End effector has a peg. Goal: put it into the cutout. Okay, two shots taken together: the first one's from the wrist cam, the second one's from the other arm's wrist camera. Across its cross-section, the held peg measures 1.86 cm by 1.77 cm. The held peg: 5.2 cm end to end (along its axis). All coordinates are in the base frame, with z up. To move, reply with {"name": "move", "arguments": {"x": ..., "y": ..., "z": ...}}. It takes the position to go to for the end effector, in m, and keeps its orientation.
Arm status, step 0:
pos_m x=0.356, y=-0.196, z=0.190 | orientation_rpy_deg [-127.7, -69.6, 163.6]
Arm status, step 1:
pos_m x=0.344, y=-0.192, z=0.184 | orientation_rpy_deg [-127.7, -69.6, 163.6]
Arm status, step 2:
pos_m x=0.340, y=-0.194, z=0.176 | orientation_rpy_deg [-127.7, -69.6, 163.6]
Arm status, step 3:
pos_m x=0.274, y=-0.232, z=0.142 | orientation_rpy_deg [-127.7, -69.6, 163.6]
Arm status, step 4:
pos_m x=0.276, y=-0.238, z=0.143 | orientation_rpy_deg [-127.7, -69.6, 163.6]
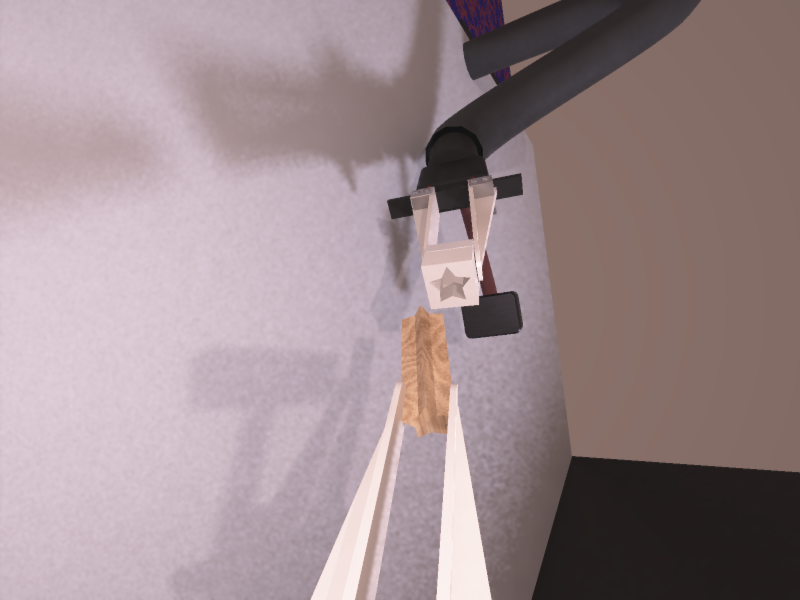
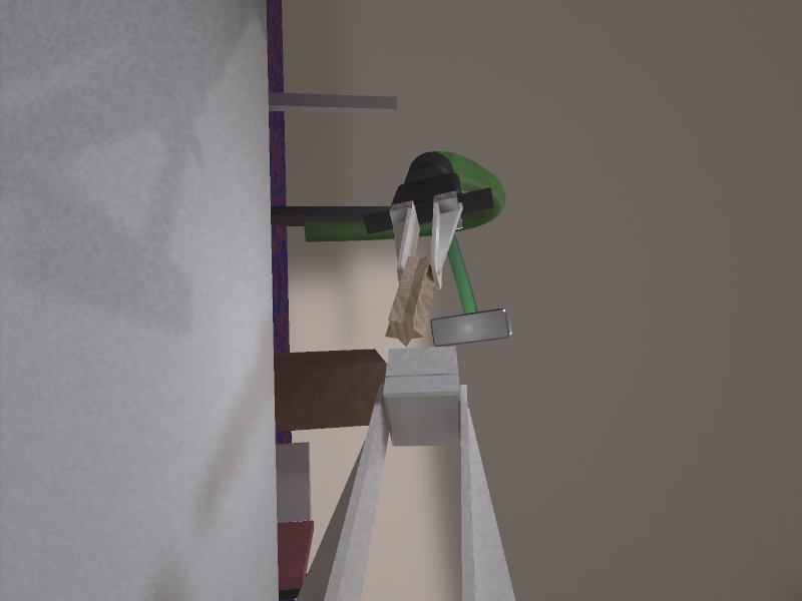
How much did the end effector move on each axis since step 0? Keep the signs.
x=-0.080, y=-0.042, z=-0.047
